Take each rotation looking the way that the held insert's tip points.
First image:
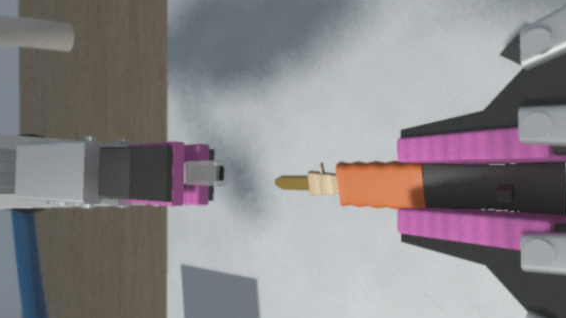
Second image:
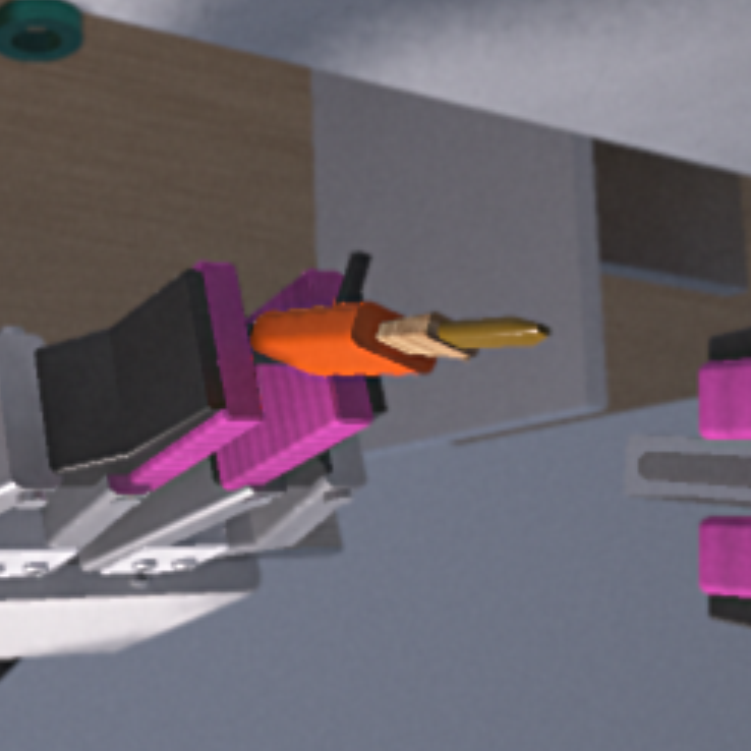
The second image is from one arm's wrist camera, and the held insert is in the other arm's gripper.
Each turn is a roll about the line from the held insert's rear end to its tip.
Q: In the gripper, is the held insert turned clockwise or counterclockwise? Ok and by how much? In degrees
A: counterclockwise, 17 degrees
